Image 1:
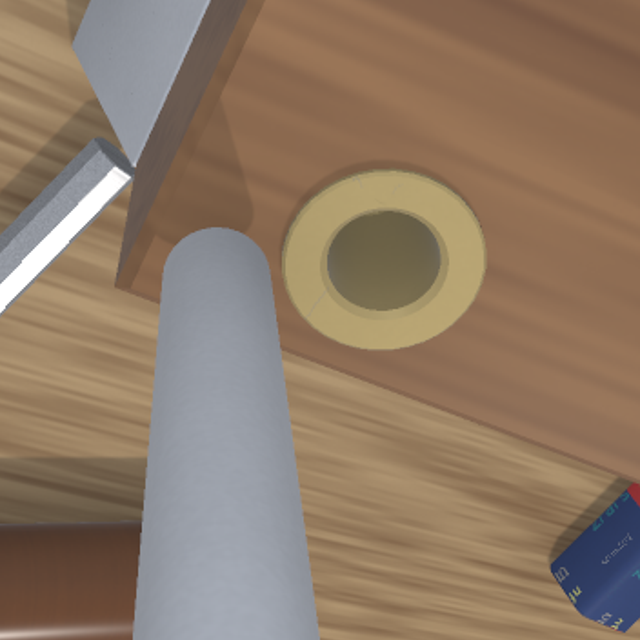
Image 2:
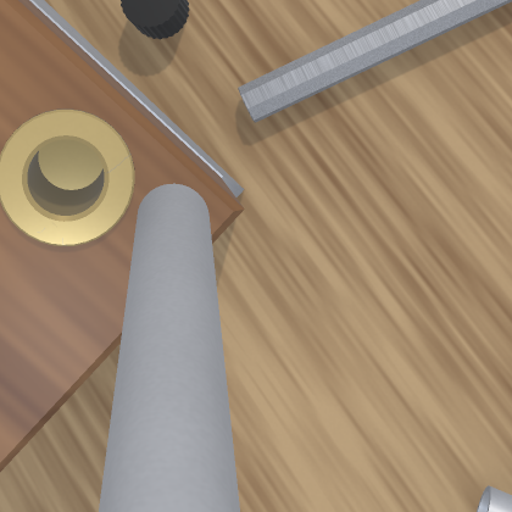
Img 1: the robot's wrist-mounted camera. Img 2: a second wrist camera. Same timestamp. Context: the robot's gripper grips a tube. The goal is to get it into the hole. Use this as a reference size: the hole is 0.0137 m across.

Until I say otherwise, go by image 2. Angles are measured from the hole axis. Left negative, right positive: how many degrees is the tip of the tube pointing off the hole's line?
5°

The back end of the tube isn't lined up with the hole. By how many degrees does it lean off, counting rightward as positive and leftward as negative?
-5°

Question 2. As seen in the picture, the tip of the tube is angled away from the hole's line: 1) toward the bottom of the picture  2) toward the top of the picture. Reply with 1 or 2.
2

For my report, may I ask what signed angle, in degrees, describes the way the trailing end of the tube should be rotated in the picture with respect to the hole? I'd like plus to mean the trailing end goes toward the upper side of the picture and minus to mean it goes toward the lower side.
+8°

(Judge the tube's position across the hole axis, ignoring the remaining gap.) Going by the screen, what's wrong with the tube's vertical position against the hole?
It's low

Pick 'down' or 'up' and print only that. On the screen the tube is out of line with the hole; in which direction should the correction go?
up
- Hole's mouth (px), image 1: [384, 265]
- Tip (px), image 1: [216, 278]
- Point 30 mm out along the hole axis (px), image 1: [415, 420]
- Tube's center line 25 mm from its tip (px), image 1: [219, 374]
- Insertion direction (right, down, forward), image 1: [0.00, -0.37, 0.93]
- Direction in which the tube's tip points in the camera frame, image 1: [-0.03, -0.22, 0.97]
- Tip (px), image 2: [173, 218]
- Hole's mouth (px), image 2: [65, 178]
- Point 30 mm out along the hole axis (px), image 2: [55, 215]
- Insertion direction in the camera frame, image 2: [-0.06, -0.05, 1.00]
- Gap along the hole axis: 3 mm
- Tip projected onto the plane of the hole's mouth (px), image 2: [171, 214]
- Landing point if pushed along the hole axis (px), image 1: [217, 264]

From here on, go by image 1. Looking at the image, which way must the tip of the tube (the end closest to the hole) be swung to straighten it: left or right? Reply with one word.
right

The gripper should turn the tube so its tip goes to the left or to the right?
So the tip goes to the right.
